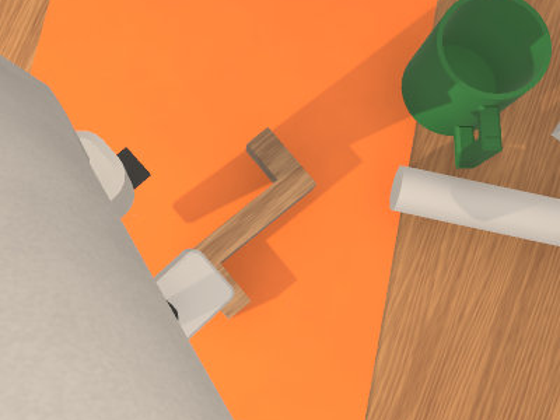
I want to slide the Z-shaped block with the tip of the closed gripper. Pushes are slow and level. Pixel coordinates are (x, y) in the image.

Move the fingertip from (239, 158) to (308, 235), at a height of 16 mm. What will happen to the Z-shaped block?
It slides, and turns clockwise by about 40° (seen from above).
